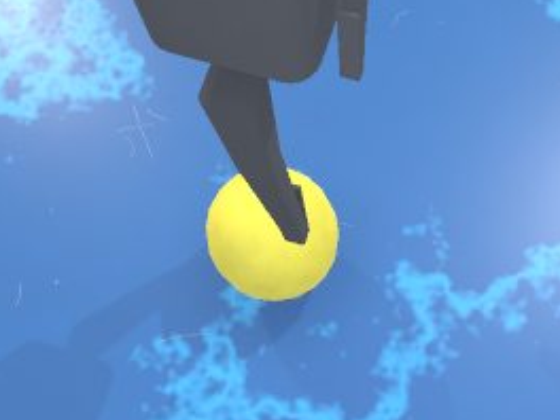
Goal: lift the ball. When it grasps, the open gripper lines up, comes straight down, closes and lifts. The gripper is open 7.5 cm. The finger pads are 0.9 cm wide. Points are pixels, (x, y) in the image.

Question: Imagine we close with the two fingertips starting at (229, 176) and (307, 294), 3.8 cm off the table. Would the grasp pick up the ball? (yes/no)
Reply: yes
